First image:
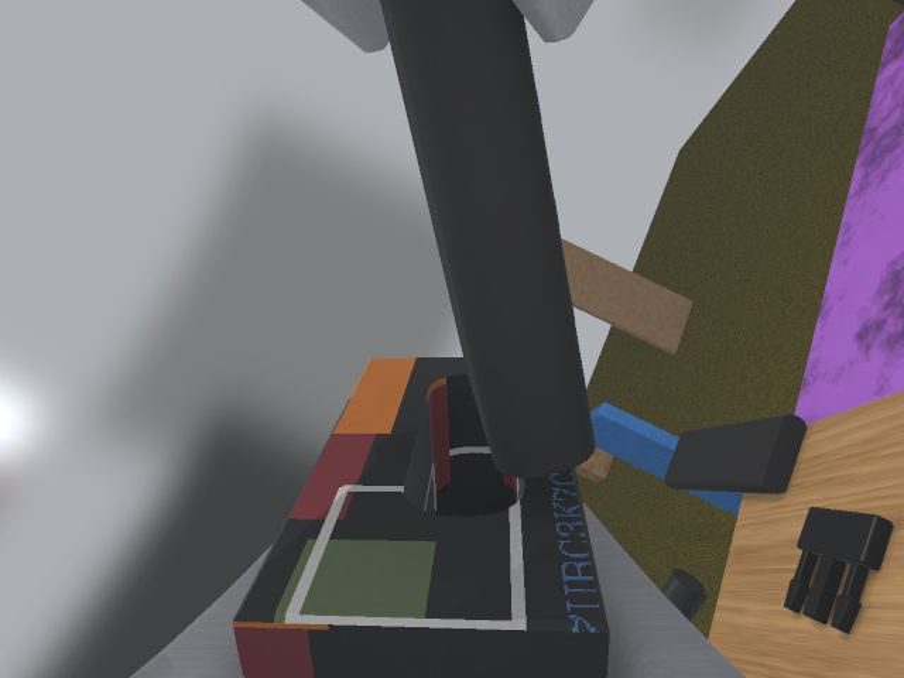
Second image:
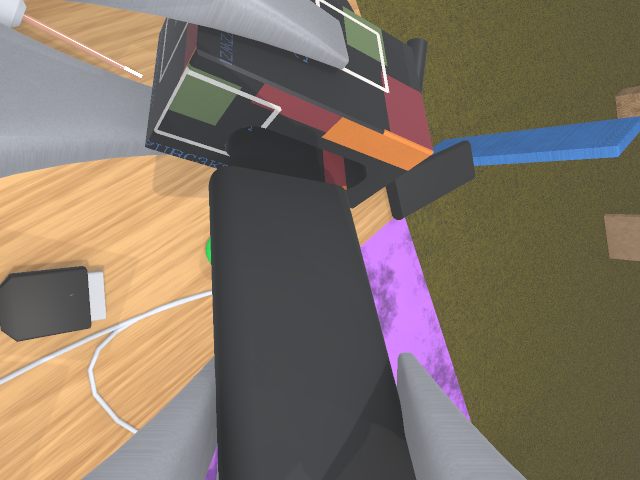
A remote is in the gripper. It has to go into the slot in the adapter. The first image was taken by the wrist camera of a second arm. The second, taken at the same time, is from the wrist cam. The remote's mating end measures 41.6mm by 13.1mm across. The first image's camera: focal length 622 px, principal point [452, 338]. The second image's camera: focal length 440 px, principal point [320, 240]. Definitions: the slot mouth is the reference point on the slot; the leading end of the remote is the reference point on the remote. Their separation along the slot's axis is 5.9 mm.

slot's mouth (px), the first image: [469, 430]
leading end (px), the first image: [521, 402]
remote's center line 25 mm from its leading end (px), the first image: [487, 242]
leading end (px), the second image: [280, 190]
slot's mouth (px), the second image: [300, 162]
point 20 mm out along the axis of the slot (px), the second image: [304, 223]
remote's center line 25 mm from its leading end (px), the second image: [291, 262]
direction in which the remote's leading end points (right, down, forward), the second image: [-0.16, -0.82, 0.55]
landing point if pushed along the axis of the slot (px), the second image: [280, 173]
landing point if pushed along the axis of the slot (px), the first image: [520, 437]

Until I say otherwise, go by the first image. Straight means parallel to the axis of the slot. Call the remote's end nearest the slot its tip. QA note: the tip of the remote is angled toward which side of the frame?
Right

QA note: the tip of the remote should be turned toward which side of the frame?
Left

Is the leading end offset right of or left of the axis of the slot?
right

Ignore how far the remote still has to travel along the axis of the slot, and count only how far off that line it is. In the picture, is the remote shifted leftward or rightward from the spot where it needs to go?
It's shifted rightward.

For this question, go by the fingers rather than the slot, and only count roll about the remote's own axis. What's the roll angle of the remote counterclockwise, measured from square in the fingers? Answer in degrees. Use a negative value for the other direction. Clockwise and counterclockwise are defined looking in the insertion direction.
-26

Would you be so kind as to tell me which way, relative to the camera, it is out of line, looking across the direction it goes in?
Toward the camera

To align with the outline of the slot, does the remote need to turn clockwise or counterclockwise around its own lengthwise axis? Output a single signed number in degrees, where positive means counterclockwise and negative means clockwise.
-9

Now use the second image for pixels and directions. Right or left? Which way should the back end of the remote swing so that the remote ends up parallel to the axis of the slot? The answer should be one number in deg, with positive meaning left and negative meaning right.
+6

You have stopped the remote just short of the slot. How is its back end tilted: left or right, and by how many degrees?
Right, 6°

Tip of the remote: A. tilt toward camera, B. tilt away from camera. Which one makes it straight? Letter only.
A

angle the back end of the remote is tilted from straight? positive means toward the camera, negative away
+9°

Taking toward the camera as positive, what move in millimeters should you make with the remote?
6 mm

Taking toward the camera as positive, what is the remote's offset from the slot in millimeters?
-6 mm
